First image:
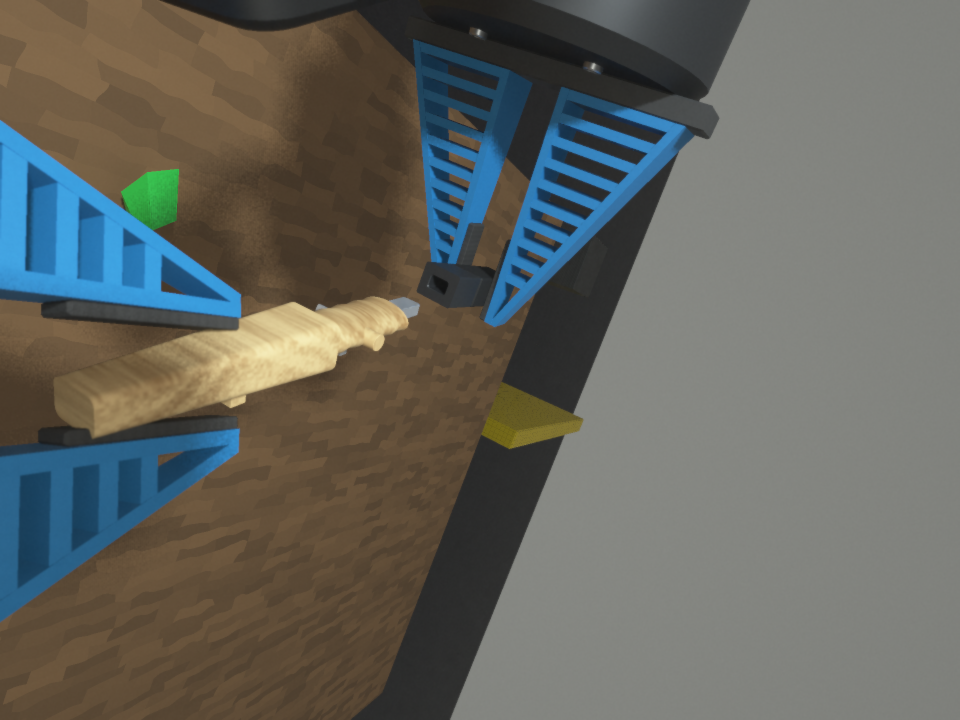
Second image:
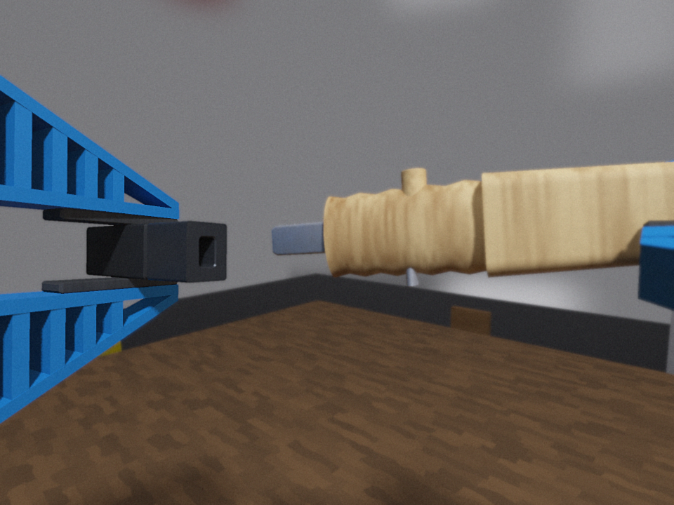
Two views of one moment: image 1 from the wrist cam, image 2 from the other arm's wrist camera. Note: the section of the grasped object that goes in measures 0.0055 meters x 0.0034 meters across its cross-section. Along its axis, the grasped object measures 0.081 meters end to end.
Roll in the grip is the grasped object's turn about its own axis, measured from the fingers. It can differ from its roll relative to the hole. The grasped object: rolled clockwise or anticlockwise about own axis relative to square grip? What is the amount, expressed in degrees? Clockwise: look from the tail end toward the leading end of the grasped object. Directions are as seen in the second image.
Clockwise, 25°

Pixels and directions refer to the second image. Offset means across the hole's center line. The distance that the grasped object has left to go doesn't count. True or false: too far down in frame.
False

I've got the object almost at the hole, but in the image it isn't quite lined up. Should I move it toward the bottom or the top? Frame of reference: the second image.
bottom

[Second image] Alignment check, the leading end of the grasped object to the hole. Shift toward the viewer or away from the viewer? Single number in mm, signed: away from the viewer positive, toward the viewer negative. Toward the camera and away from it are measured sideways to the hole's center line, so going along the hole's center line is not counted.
-5

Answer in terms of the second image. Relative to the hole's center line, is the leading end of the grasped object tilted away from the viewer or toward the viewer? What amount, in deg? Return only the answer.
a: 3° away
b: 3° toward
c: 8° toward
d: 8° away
c

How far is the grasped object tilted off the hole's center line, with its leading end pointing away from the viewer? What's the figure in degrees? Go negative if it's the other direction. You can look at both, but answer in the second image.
-8

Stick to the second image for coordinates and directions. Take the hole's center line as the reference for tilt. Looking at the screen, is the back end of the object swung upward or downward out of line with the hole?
upward

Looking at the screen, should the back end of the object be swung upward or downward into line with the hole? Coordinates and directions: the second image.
downward
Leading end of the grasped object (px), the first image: (411, 305)
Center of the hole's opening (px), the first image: (437, 284)
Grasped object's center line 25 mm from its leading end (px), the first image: (349, 324)
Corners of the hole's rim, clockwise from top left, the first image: (431, 274), (448, 283), (443, 295), (427, 286)
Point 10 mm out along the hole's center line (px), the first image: (418, 284)
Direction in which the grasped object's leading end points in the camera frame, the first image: [0.45, -0.25, 0.86]
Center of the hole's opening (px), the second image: (207, 252)
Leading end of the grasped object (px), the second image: (276, 241)
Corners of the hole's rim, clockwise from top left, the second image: (199, 236), (215, 237), (215, 266), (199, 267)
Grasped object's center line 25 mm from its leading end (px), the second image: (406, 231)
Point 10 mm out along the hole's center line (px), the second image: (243, 252)
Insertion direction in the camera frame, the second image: [-0.84, -0.01, 0.55]
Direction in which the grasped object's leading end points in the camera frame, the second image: [-0.90, 0.05, 0.43]
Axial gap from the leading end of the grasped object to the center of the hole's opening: 13 mm
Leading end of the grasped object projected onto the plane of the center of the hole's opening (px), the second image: (228, 241)
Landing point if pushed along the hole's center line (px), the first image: (437, 304)
